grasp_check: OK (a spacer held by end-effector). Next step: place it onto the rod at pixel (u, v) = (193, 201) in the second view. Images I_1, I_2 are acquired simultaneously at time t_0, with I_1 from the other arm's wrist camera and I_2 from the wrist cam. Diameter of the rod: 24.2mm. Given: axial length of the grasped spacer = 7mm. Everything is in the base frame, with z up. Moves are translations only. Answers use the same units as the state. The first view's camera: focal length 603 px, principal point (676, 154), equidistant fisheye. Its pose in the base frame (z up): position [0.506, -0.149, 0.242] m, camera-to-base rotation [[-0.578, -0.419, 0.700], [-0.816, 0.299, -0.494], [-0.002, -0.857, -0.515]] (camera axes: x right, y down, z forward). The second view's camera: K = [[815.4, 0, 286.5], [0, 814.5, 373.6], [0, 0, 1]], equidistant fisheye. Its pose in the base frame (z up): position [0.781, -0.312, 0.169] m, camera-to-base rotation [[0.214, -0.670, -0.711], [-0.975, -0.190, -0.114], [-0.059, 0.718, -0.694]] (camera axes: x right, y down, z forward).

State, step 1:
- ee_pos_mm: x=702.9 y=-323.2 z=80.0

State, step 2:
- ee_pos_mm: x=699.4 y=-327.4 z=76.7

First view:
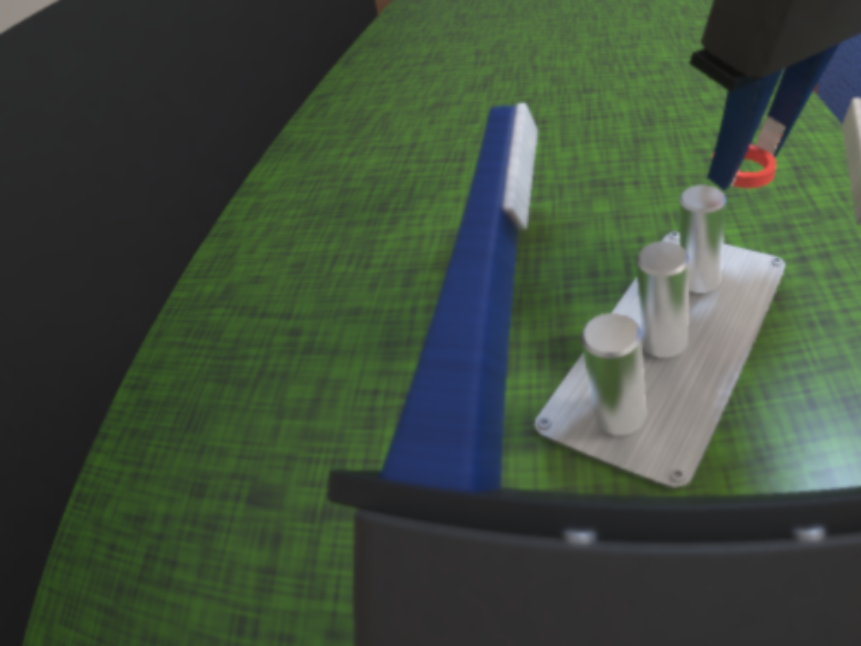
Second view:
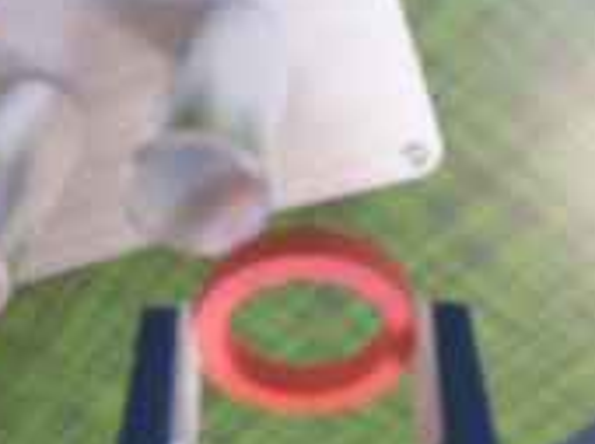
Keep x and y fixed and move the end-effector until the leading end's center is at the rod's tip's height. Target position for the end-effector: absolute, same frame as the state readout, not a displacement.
x=699.4 y=-327.4 z=64.7
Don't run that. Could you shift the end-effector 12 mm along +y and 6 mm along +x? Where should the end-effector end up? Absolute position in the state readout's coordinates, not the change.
x=705.4 y=-315.4 z=76.7
